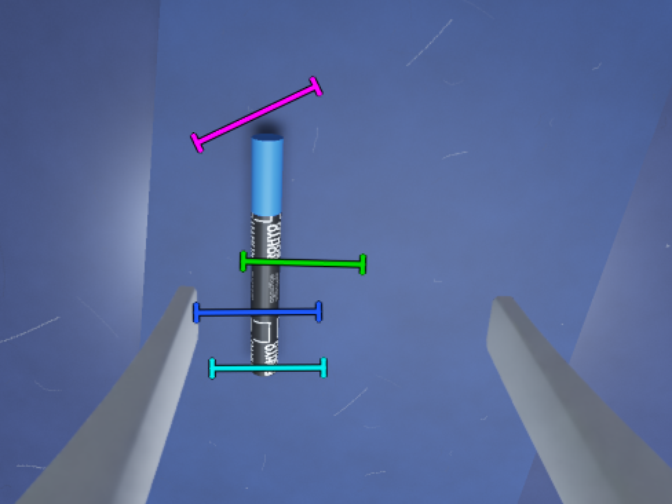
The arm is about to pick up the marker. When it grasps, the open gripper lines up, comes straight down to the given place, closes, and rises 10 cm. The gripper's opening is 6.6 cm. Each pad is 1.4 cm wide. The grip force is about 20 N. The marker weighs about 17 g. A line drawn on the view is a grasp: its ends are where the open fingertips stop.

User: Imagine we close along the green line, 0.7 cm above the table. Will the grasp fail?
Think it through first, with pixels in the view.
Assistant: Open fingertips: (243, 261) and (362, 264)
Way in: clear.
The fingers overlap it by 0.9 cm from their tips.
Width at the pads: 1.5 cm
Once gripped, the pads press on it head-on.
Weight: about 17 g
Center of mass: (265, 260), 0.1 cm horizontally from the middle of where it's gripped
The pads can hold that.
Answer: No
